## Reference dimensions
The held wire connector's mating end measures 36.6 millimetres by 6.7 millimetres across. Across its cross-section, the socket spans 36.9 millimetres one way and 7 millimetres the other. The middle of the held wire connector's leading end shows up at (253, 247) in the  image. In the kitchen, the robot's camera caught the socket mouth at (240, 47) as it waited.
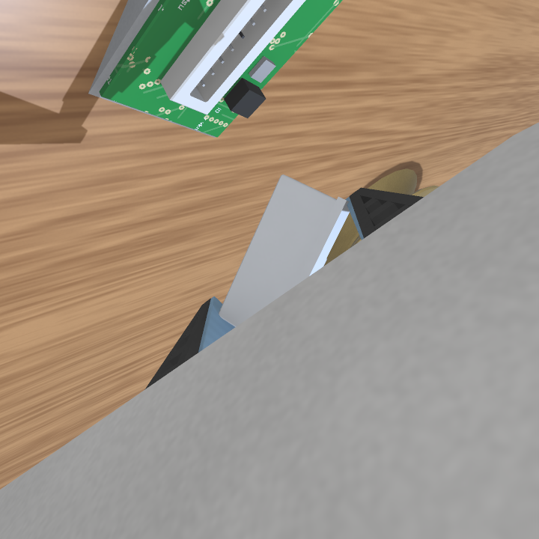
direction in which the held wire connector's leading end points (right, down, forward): [-0.82, -0.47, 0.32]
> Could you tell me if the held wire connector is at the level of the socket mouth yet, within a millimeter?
no
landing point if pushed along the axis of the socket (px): (174, 95)
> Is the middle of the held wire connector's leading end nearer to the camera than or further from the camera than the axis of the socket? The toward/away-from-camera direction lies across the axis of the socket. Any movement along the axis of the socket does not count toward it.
further
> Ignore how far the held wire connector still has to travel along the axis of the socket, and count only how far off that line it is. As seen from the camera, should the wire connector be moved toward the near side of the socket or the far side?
near
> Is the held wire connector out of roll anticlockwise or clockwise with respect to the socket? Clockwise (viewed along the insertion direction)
clockwise
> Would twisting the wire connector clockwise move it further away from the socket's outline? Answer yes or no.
Yes
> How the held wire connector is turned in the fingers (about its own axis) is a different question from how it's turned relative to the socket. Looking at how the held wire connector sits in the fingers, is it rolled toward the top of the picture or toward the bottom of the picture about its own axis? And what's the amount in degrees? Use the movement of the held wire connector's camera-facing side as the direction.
2° down
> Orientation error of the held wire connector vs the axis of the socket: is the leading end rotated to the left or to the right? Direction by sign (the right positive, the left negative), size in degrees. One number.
-31
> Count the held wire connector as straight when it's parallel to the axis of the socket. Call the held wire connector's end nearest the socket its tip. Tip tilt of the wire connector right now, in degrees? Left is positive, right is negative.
+31°
